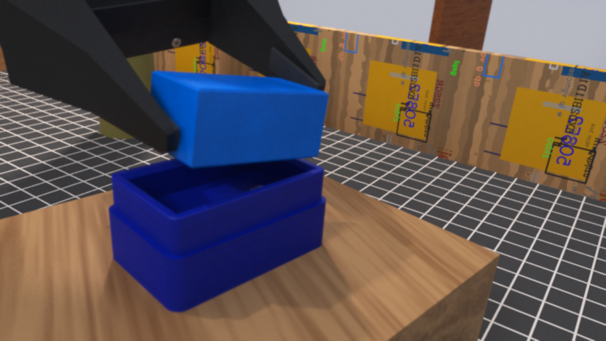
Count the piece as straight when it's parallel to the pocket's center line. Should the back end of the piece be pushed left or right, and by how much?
Left, 5.9°
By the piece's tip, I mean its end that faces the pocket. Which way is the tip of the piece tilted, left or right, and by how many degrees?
Left, 5.9 degrees
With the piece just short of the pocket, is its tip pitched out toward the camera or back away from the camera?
Out toward the camera
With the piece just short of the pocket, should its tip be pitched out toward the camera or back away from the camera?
Back away from the camera
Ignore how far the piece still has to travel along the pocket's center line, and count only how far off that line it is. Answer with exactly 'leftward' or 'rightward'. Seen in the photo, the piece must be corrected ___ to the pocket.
leftward
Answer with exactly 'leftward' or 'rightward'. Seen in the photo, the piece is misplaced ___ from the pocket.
rightward
